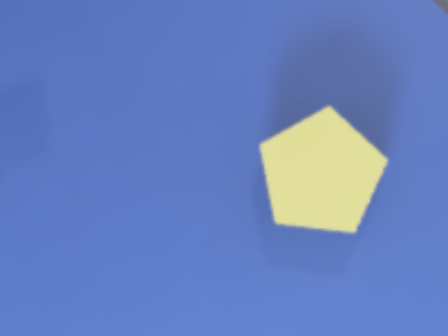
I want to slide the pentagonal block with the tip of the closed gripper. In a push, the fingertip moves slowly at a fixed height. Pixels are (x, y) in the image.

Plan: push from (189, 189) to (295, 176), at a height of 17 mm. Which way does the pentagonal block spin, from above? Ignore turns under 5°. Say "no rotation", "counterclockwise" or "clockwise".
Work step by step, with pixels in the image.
In the image, it goes mostly right.
The center of mass is at (322, 174).
The push's line passes through the center of mass.
Pushing right, through the center of mass, slides it with almost no turn.
Answer: no rotation
